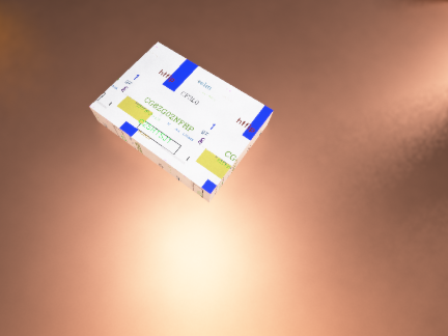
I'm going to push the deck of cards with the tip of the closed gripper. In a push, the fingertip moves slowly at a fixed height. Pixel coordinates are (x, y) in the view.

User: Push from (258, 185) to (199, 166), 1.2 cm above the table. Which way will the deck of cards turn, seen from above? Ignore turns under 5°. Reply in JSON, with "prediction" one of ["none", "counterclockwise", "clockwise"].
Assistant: {"prediction": "clockwise"}
